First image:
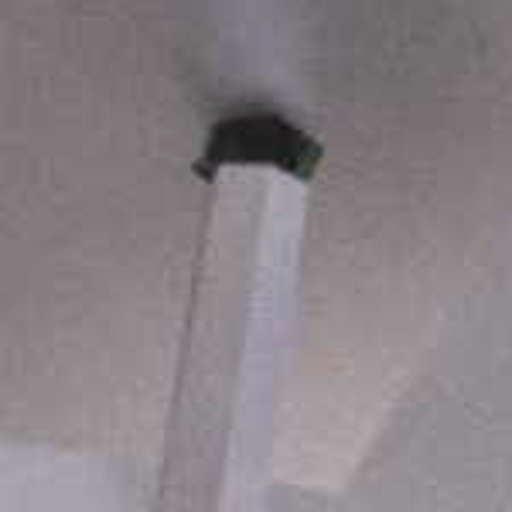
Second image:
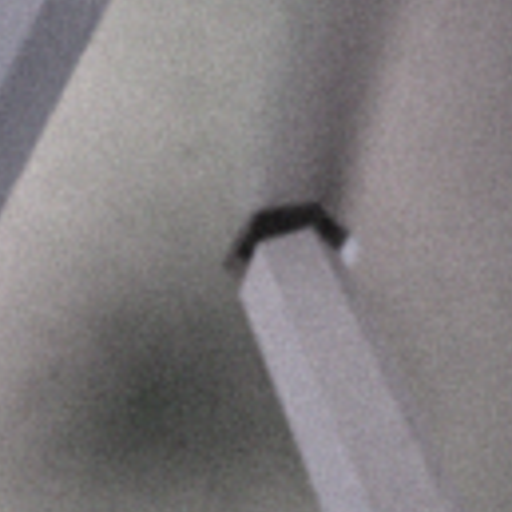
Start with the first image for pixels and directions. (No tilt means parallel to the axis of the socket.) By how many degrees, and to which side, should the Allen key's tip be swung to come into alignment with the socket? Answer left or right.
8 degrees, left
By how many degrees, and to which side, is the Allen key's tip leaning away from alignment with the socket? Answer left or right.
8 degrees, right
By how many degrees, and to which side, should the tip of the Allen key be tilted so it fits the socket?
8° to the left
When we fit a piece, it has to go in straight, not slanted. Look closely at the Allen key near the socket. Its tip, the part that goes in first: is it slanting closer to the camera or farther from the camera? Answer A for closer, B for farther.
A
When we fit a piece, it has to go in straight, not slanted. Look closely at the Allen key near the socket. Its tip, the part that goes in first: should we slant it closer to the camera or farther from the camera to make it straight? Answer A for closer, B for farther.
B
